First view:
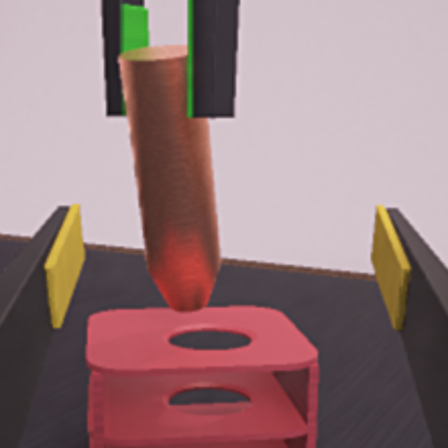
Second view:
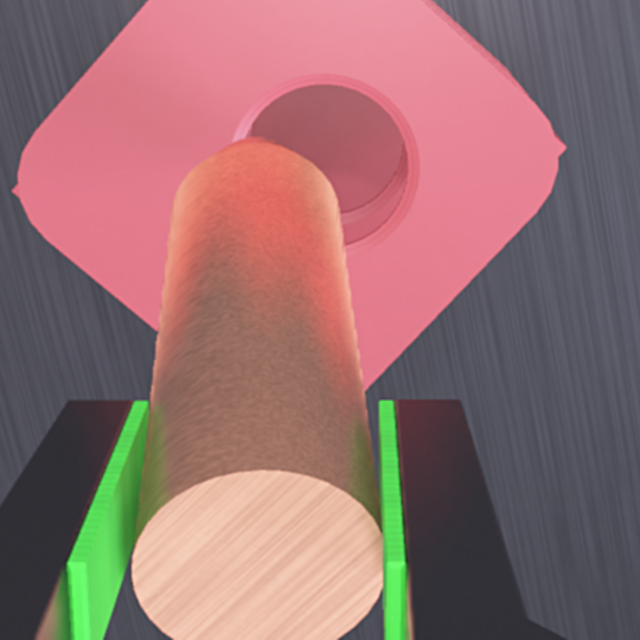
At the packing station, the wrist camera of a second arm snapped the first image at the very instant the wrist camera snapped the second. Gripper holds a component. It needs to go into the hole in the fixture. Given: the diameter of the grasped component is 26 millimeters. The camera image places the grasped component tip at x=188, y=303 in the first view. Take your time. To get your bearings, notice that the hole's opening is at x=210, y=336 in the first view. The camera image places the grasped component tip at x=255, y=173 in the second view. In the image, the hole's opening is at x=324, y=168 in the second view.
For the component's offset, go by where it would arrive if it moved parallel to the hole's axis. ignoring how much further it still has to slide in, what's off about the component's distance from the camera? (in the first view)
it's too far

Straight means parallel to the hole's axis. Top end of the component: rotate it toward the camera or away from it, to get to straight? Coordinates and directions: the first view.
Away

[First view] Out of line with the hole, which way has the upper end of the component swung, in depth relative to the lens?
Toward the lens
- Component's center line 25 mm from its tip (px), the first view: x=181, y=239
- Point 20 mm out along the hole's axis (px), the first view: x=210, y=280
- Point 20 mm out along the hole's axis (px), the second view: x=321, y=197
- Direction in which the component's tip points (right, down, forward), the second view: [-0.08, -0.44, 0.89]
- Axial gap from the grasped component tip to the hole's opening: 9.7 mm
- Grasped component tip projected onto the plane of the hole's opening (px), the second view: x=259, y=161
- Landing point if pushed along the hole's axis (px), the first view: x=188, y=329

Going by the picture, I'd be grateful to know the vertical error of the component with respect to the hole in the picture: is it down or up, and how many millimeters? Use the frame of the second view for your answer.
Up, 1.4 mm

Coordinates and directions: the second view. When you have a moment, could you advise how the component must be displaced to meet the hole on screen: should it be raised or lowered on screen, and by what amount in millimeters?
Lowered, 1.4 mm

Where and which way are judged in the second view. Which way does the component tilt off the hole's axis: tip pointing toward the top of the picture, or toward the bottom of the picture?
Up
